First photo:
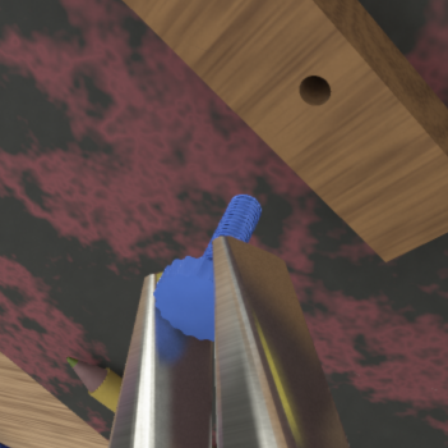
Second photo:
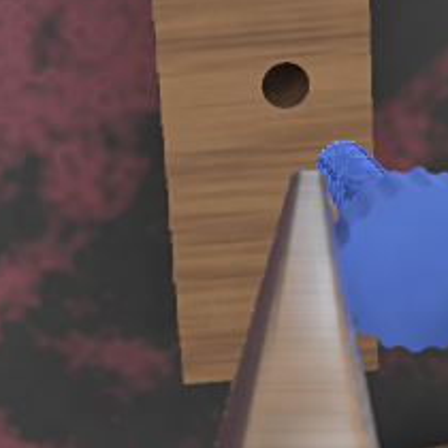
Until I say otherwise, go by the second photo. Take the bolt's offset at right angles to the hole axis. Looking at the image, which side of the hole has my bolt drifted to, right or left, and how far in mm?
Left, 0.9 mm
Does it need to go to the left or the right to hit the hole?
right
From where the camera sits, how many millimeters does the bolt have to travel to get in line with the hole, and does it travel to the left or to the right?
0.9 mm, to the right
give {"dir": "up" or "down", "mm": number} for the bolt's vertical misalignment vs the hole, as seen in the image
{"dir": "up", "mm": 2.0}
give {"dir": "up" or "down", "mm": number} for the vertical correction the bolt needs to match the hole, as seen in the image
{"dir": "down", "mm": 2.0}
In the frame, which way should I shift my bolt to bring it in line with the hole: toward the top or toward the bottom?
bottom
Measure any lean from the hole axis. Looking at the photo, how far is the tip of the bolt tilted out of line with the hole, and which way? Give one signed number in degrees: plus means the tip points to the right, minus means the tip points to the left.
-2°
